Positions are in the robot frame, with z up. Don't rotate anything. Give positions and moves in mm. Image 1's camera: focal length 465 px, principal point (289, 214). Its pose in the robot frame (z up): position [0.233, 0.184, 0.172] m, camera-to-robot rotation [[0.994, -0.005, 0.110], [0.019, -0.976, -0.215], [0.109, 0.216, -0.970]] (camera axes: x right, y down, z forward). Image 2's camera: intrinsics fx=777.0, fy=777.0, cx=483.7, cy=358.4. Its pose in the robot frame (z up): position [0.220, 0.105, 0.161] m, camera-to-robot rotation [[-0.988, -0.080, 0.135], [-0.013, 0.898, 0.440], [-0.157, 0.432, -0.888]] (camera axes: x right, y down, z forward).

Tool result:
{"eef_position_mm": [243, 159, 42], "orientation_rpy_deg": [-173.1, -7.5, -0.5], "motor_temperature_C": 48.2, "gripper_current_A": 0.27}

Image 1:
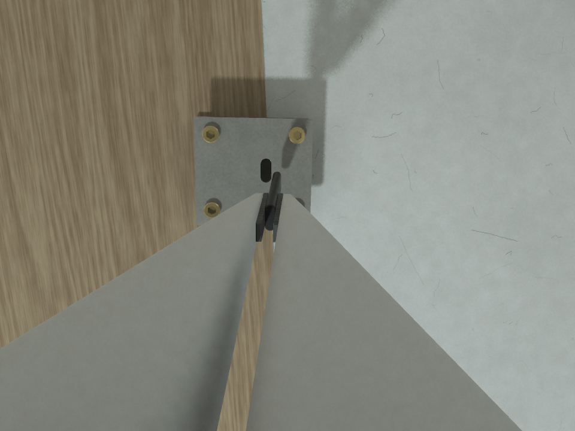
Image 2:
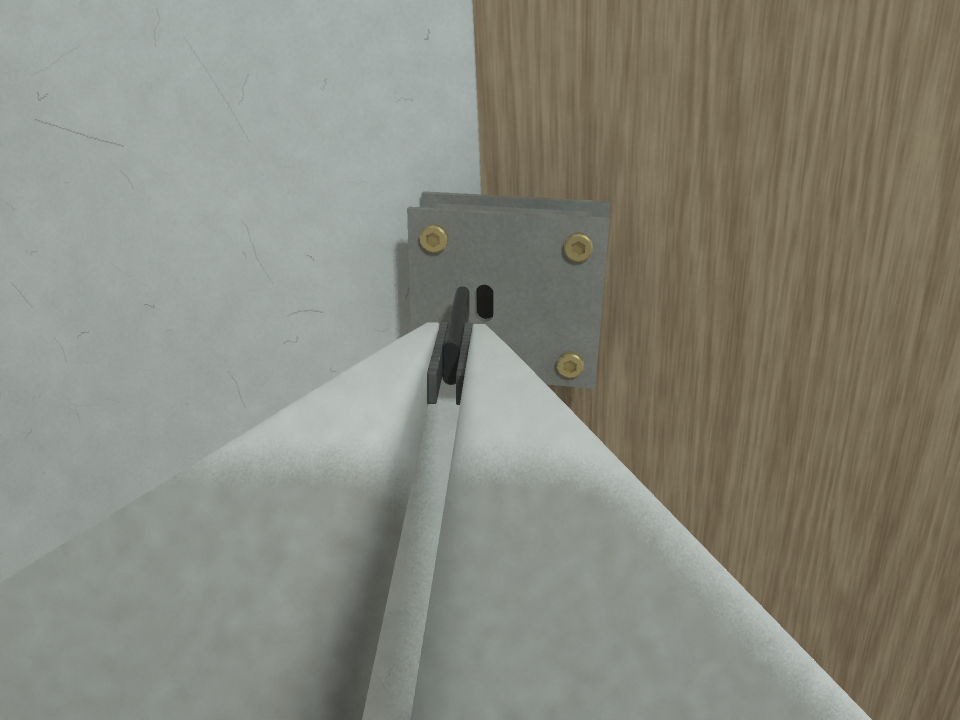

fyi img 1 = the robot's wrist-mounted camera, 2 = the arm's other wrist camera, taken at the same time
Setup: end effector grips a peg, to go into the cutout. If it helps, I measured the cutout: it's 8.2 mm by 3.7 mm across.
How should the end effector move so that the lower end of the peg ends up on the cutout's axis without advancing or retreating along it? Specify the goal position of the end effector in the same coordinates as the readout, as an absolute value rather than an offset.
[240, 162, 42]
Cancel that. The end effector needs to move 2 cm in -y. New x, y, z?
[243, 139, 42]
